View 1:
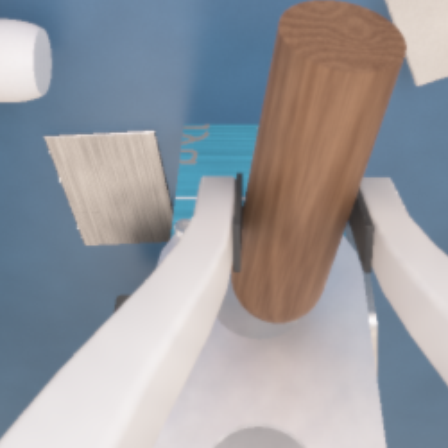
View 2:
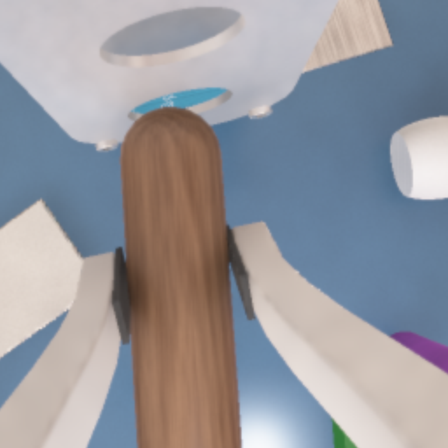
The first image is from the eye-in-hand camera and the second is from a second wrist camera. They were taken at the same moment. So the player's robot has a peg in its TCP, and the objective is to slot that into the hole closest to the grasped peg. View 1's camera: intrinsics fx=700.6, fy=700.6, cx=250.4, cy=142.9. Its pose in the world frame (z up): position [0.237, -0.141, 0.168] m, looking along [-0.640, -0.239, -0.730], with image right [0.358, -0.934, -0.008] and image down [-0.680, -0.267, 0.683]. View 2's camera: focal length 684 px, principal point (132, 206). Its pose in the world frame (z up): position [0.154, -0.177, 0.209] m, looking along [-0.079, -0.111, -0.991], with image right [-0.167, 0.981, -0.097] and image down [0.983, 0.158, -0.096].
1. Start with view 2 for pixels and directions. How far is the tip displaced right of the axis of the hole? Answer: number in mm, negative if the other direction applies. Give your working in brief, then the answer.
Tip at (167, 108), hole at (179, 105)
Gap along the axis ≈ 0.4 mm
Pushed straight in, it lands at (166, 106)
Its miss has a component of 12.9 px left
Scale that way ≈ 5.45 px/mm
Offset = 12.9 / 5.45 = 2.4 mm
=> -2.4
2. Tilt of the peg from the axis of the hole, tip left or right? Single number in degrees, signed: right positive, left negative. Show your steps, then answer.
Tip at (167, 108)
50 mm back along its center line: (185, 386)
If it were straight, that would be at (224, 382)
The difference has a component of 39.2 px left
At about 5.68 px/mm, that's 39.2 / 5.68 = 6.9 mm
Its tail end leans asin(6.9 / 50) = 8° that way, so its tip points right
=> 8
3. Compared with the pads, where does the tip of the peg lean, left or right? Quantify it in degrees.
right, 8°
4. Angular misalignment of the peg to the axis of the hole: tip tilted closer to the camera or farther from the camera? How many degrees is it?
closer, 1°
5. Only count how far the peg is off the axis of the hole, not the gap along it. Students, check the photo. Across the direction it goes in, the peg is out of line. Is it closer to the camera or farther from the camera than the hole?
Closer
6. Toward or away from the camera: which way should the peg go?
Away from the camera
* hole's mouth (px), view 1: (259, 296)
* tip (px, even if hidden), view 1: (270, 302)
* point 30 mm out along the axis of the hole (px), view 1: (260, 197)
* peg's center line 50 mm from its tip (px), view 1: (321, 113)
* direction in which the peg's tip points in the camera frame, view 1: [-0.14, 0.74, 0.66]
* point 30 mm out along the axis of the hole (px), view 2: (213, 265)
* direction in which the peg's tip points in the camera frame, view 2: [-0.06, -0.99, 0.08]
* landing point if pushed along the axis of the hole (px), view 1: (270, 303)
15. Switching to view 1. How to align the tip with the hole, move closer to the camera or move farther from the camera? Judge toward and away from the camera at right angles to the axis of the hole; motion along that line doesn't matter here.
farther
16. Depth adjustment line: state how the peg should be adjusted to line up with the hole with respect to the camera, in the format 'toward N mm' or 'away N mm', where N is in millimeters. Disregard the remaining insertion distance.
away 1.5 mm
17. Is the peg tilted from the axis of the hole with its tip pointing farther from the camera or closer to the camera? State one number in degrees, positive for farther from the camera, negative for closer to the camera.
-1
